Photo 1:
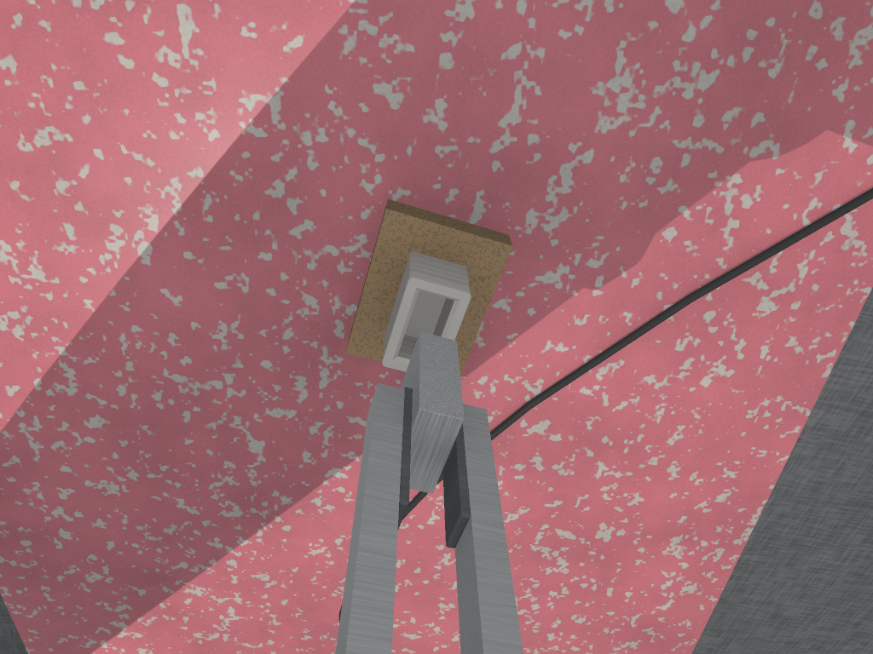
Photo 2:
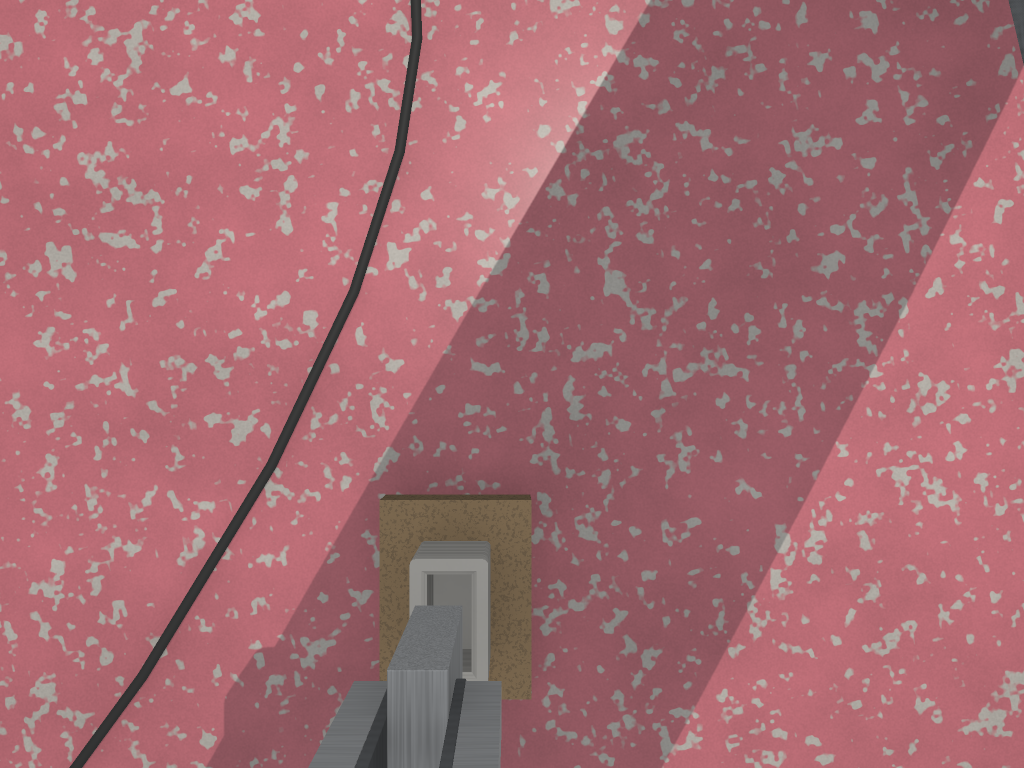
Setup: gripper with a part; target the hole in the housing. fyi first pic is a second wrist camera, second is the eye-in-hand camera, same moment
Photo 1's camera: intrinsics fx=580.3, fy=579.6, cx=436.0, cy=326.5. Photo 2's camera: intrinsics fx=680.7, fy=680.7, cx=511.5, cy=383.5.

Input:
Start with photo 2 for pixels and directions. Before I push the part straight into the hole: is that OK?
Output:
Yes. It's lined up and straight, so guide it straight in.
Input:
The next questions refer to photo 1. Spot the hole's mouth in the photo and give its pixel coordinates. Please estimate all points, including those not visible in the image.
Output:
[425, 331]
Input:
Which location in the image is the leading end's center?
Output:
[425, 370]
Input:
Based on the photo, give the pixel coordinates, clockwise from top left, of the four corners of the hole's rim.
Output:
[419, 292], [454, 302], [430, 366], [397, 358]
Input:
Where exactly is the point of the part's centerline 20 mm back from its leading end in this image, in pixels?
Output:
[425, 412]
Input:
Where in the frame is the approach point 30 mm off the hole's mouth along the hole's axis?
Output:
[425, 384]
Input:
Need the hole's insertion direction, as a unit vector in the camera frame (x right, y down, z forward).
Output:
[-0.02, -0.50, 0.87]
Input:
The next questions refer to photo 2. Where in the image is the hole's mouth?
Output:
[448, 624]
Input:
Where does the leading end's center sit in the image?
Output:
[439, 659]
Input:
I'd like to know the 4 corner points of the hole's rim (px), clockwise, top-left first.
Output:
[426, 575], [471, 575], [471, 673], [426, 673]
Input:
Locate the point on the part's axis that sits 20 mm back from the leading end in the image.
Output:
[428, 699]
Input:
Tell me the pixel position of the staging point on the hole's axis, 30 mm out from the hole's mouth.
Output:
[436, 673]
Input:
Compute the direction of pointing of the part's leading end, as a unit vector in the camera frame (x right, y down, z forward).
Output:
[0.00, 0.00, 1.00]
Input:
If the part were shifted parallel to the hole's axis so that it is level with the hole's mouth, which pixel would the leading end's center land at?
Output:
[448, 624]
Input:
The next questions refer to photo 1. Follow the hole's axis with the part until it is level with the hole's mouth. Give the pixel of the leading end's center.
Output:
[425, 331]
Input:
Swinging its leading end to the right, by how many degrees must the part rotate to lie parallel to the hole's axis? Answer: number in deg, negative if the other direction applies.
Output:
0
